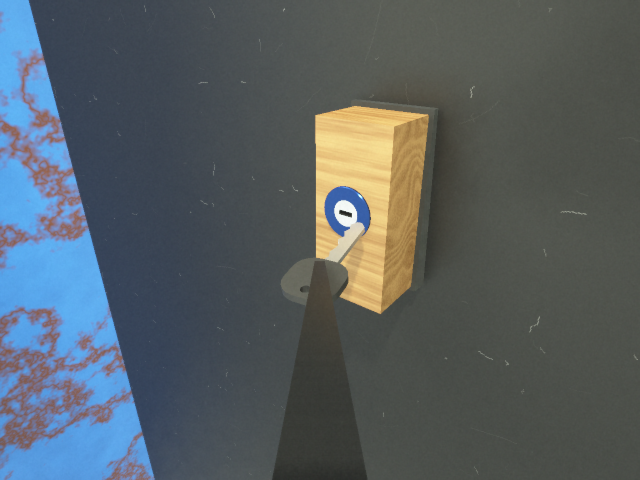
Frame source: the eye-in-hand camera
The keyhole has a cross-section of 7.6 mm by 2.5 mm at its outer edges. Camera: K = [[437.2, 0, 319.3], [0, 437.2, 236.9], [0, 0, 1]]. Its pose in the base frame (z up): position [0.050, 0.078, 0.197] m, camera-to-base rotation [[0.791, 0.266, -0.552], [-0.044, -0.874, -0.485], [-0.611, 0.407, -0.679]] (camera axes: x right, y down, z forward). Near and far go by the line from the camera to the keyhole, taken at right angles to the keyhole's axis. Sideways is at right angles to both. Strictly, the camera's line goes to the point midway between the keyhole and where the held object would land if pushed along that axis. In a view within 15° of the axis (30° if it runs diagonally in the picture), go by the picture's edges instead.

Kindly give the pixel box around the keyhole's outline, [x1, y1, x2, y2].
[339, 209, 352, 217]

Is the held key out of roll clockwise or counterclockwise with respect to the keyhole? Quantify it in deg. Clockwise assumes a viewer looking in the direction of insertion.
0°

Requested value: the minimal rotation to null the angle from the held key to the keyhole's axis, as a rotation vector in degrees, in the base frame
[-10, -9, 1]

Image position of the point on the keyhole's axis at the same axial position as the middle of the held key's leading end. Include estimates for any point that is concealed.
(337, 218)

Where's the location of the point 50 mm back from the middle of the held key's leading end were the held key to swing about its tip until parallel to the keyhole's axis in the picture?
(286, 267)

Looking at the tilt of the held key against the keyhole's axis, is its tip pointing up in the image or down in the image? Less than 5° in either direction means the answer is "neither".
Up

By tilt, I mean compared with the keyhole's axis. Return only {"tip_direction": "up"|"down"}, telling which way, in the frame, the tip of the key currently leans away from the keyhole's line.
{"tip_direction": "up"}

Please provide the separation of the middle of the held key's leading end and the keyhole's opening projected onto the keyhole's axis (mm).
6.9 mm

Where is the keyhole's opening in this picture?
(345, 213)

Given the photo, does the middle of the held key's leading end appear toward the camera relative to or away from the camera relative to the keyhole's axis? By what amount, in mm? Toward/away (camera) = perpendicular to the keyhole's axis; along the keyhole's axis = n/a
Toward, 10.0 mm

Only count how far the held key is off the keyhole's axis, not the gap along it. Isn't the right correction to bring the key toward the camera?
No

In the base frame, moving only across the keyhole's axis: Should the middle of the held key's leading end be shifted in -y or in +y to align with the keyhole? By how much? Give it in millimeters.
-y, 0.1 mm

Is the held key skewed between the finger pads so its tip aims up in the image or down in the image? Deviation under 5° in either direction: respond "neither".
Up

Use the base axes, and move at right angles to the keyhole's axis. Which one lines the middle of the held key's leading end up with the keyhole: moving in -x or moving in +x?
-x

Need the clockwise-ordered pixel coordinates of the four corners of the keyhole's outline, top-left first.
(339, 209), (352, 213), (352, 217), (339, 214)

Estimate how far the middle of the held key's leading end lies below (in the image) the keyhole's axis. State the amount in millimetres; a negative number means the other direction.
+7.8

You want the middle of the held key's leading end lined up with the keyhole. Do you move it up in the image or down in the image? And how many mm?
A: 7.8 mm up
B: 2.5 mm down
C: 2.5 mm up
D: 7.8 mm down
A

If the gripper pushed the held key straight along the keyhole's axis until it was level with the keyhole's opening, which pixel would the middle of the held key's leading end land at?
(368, 219)

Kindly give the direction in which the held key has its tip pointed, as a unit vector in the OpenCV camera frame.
[0.47, -0.53, 0.70]
